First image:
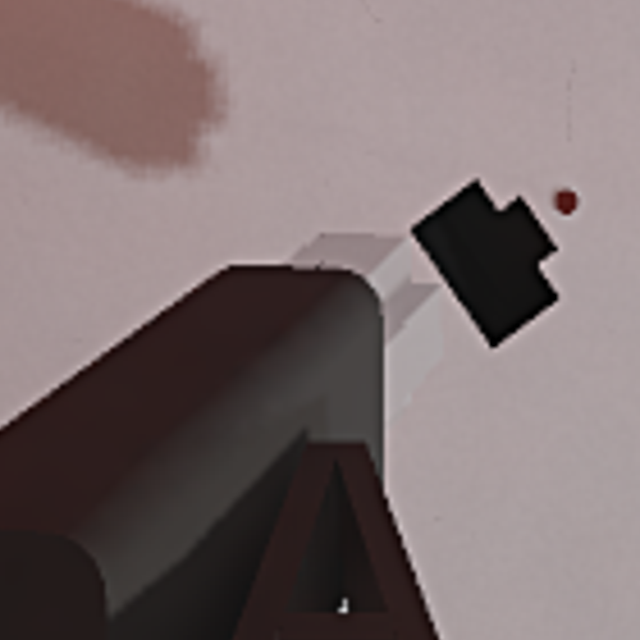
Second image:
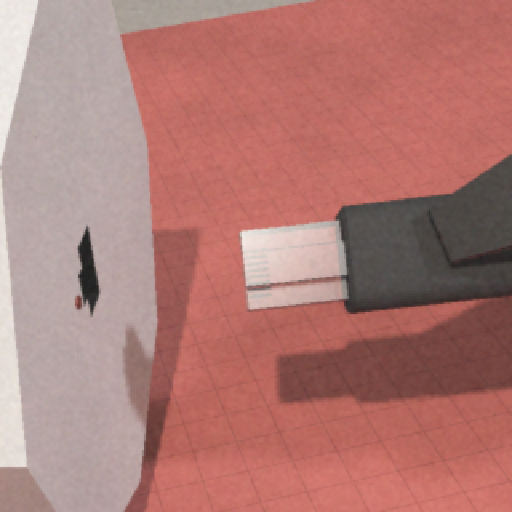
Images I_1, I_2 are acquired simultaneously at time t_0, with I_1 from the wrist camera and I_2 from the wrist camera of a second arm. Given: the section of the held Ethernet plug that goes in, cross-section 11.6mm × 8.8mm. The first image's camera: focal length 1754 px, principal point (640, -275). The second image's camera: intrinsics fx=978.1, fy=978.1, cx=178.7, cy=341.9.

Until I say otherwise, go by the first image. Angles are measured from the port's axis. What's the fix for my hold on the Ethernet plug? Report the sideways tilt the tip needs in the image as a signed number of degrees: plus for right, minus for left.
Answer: -6°
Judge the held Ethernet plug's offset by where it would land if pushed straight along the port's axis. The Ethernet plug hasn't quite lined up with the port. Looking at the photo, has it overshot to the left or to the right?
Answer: It has overshot to the left.
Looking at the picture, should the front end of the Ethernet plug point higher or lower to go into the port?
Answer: lower
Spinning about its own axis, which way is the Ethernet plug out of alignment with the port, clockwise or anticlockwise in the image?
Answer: It's out clockwise.
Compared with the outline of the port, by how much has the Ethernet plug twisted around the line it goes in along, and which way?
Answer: Clockwise, 37°.
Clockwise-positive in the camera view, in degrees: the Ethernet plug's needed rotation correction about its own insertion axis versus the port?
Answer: -37°
